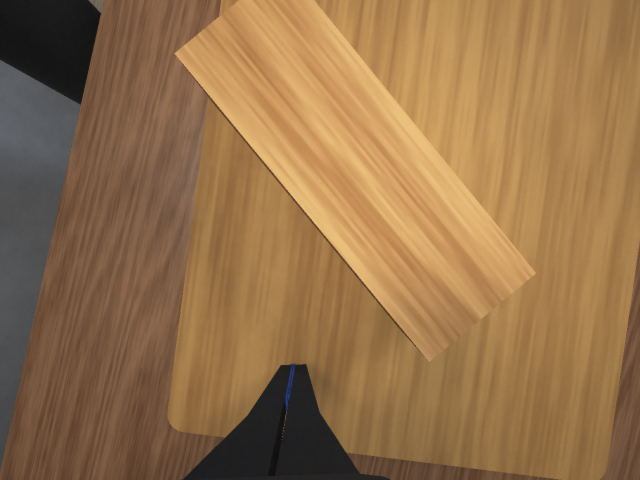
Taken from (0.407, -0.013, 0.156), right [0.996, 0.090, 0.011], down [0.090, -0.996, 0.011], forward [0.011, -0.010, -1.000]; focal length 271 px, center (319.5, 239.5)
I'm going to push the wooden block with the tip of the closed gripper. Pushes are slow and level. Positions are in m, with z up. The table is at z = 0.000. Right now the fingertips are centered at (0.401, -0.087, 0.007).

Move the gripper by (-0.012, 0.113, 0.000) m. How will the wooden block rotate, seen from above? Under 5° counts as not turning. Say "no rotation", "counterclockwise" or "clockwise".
clockwise

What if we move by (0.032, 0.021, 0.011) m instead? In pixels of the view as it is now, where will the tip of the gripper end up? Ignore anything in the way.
(358, 344)

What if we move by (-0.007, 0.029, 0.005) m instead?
(284, 319)
